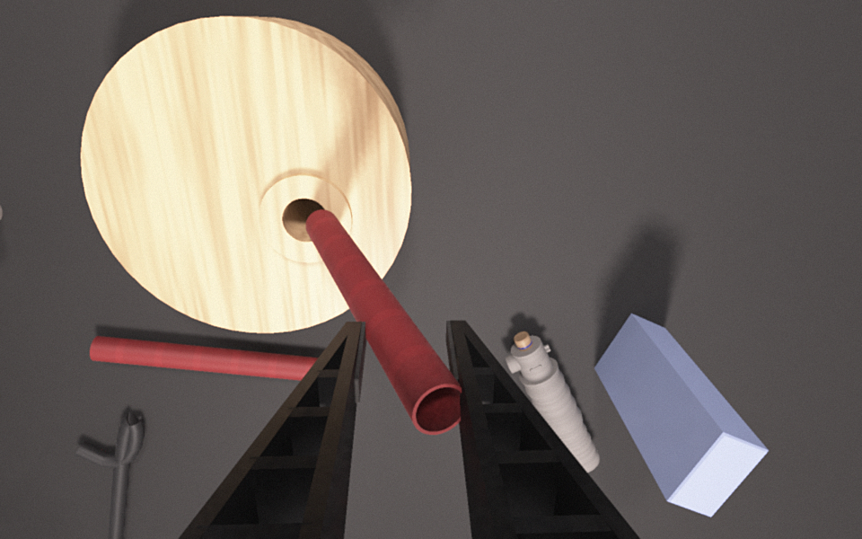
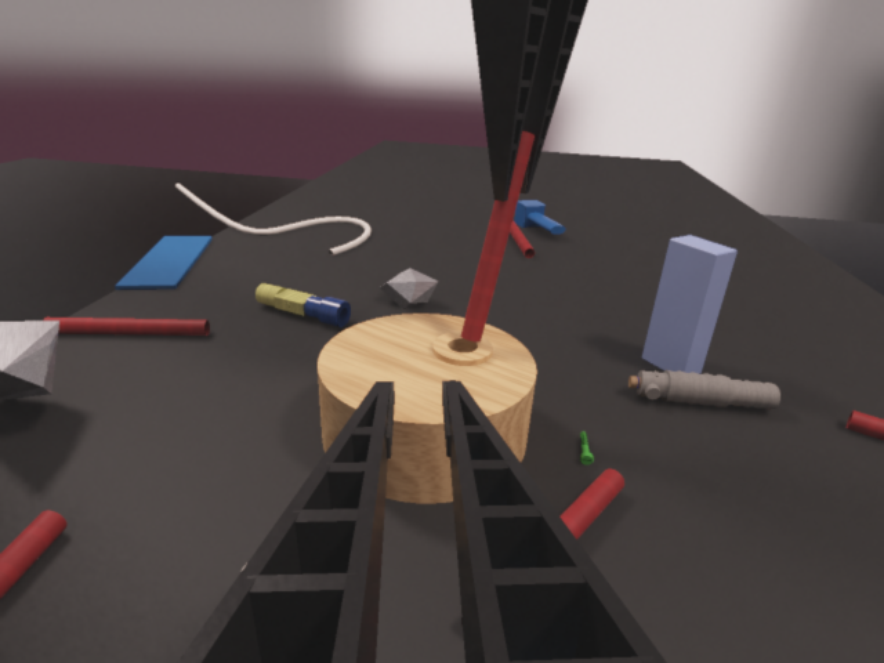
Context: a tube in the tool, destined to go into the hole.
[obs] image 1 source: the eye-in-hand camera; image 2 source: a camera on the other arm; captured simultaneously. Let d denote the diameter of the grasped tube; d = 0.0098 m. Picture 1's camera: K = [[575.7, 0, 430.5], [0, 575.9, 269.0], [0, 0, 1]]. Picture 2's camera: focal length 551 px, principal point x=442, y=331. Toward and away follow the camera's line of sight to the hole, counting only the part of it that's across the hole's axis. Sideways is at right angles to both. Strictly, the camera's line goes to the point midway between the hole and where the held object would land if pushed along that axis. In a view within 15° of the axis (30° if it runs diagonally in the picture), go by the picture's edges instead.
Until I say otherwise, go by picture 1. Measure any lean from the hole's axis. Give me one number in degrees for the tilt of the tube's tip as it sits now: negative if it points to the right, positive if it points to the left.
+17°
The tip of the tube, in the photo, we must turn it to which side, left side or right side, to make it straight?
right
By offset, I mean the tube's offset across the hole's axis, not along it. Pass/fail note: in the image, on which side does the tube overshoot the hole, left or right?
Right
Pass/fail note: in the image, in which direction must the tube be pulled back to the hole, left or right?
Left
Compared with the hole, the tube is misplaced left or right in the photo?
Right
